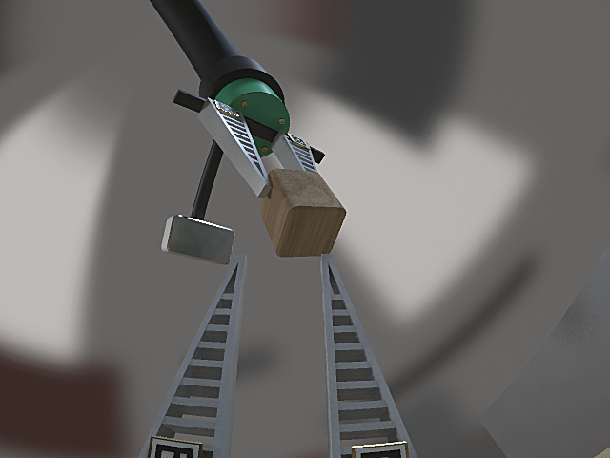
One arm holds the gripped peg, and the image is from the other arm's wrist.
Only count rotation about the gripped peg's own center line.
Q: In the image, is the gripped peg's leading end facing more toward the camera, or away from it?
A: toward
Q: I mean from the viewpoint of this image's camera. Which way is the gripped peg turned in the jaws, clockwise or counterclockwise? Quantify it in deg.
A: counterclockwise, 18°
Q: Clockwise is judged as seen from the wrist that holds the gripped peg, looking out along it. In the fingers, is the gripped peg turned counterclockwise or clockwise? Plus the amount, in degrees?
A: clockwise, 18°
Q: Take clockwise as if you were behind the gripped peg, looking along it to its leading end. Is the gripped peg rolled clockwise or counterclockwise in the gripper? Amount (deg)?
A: clockwise, 18°
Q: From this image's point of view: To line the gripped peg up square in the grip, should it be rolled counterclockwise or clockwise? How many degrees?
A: clockwise, 18°
